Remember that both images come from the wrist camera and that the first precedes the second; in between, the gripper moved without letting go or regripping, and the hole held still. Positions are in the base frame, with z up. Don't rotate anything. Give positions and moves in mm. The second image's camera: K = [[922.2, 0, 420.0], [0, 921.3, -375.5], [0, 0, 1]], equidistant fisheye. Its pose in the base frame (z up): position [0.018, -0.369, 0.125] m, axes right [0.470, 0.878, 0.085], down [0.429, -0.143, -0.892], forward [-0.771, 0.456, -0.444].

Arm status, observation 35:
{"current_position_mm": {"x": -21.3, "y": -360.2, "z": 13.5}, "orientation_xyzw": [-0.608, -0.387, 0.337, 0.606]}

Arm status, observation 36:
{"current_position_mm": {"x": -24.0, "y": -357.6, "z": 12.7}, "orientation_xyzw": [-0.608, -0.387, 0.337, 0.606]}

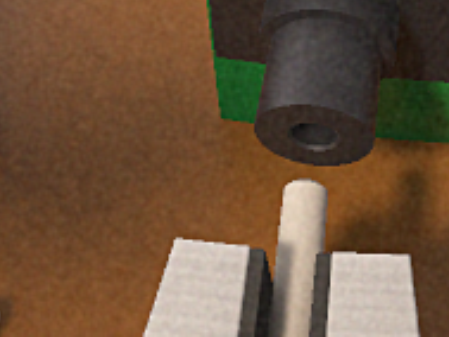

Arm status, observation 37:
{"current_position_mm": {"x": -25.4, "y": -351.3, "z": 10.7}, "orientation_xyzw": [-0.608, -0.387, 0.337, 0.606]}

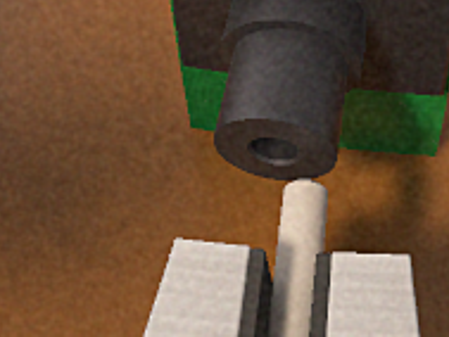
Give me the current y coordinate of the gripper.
-351.3

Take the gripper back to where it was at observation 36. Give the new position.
{"x": -24.0, "y": -357.6, "z": 12.7}
